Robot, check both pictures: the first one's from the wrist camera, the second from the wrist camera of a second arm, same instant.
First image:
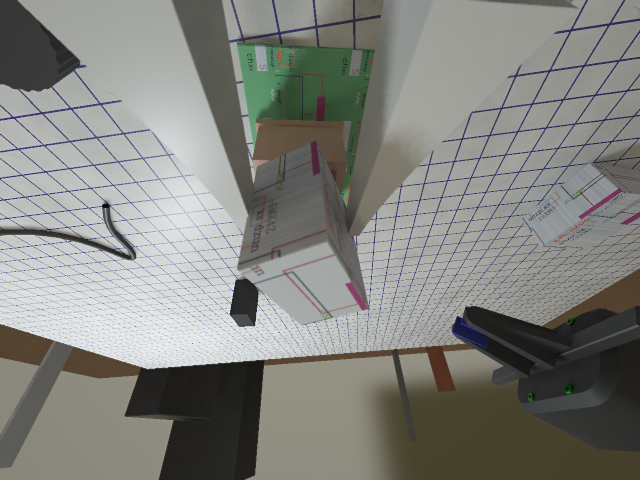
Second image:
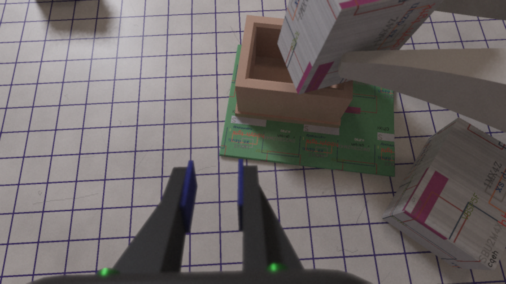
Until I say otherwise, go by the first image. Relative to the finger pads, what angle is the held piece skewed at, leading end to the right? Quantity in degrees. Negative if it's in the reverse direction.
-1
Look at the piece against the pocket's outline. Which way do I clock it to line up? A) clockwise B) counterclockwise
A
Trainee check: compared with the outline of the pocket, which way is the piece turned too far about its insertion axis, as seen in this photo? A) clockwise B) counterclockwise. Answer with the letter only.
B
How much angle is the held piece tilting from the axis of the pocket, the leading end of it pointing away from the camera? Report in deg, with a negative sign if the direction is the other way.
6
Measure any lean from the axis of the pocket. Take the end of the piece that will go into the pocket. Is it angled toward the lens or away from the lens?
Away from the lens
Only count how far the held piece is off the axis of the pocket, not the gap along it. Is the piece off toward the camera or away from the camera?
toward the camera
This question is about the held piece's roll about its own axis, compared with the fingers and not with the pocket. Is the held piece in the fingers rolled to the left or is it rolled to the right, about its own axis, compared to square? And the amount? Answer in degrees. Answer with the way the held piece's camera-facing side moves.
Left, 26°
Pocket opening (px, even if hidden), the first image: (300,206)
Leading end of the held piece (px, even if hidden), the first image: (306,190)
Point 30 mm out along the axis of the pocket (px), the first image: (300,238)
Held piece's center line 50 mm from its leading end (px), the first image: (309,246)
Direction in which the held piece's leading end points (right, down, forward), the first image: [-0.06, -0.73, 0.68]
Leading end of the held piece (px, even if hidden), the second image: (327,58)
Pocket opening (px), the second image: (296,54)
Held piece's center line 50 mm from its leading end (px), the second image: (357,6)
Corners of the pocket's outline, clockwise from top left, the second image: (256,24), (343,33), (340,87), (248,77)
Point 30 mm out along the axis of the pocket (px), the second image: (303,25)
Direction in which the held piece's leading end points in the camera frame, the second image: [-0.09, 0.31, 0.95]
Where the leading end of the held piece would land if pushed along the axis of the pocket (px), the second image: (325,63)
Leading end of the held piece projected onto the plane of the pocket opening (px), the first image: (306,184)
